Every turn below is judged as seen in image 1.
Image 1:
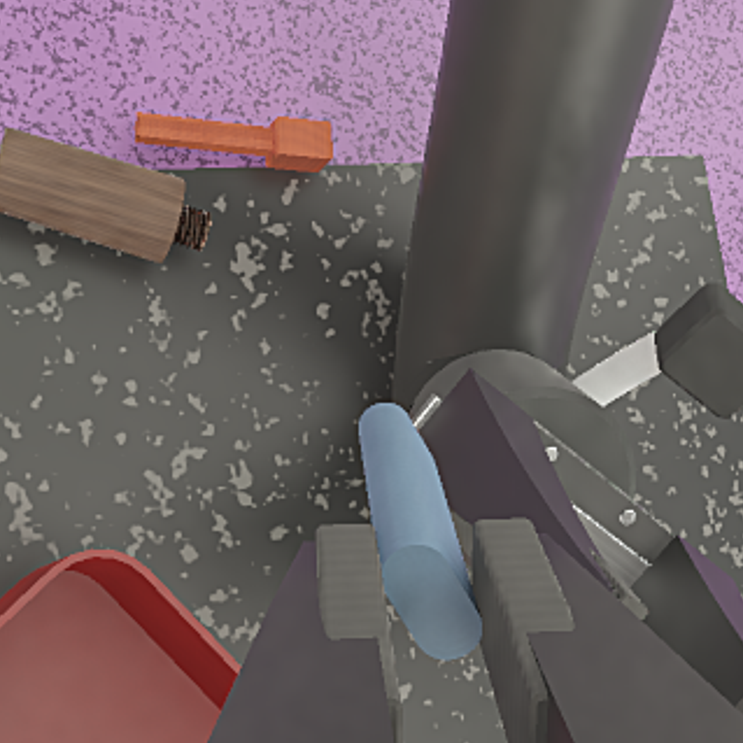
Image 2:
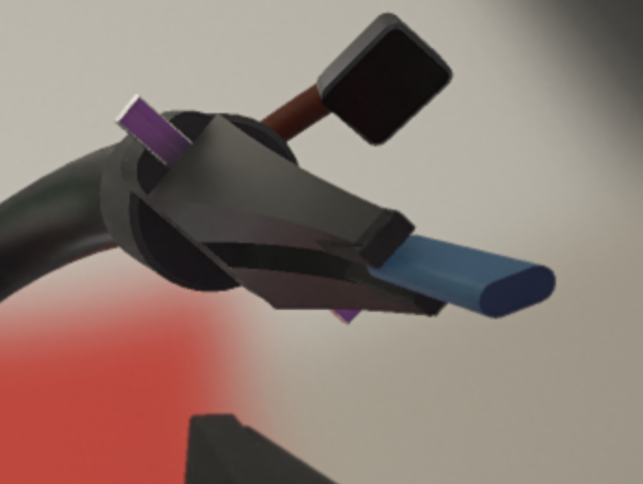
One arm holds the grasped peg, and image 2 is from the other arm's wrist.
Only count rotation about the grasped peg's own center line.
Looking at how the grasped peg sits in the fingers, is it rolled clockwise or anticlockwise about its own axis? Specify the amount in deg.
Anticlockwise, 29 deg

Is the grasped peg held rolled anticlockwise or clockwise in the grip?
Anticlockwise

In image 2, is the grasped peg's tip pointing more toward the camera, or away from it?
Toward
